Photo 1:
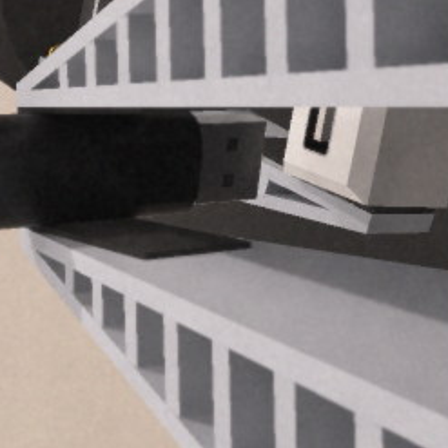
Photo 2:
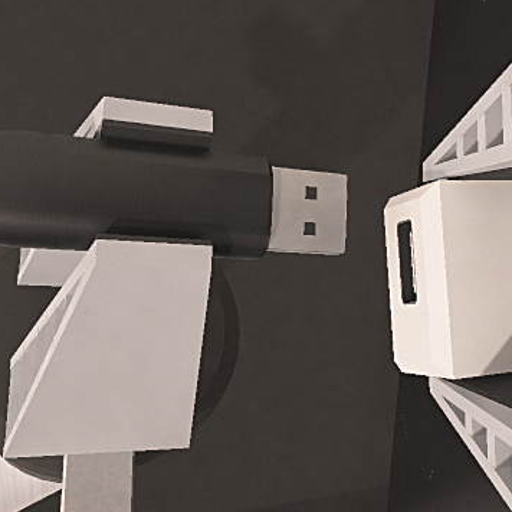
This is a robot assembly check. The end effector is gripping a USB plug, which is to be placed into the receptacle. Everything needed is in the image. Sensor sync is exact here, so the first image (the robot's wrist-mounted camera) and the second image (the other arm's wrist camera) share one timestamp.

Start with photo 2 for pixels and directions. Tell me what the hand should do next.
Swing the USB plug's tail end 5° down in the image, pivoting on its tip. Twist it 2° counterclockwise, as seen from its tail end. Shift the USB plug 7.7 mm down in the image. Then guide it straight in.
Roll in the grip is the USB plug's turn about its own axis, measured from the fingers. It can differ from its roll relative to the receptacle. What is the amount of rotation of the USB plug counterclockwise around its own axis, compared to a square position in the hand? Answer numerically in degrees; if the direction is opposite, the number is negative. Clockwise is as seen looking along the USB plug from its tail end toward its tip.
-14
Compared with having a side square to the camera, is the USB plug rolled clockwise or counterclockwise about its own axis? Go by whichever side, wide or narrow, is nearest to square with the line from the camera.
counterclockwise
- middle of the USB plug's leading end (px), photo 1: (253, 156)
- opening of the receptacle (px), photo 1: (322, 109)
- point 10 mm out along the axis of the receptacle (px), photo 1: (269, 105)
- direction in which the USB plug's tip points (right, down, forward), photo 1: [0.91, -0.04, 0.41]
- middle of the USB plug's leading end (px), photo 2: (341, 215)
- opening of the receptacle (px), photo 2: (406, 262)
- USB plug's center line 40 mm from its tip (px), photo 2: (51, 191)
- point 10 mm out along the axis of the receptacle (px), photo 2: (347, 265)
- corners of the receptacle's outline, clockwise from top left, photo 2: (397, 224), (411, 220), (416, 302), (402, 302)
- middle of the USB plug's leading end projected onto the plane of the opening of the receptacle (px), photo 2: (405, 214)
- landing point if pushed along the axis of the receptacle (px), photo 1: (310, 158)
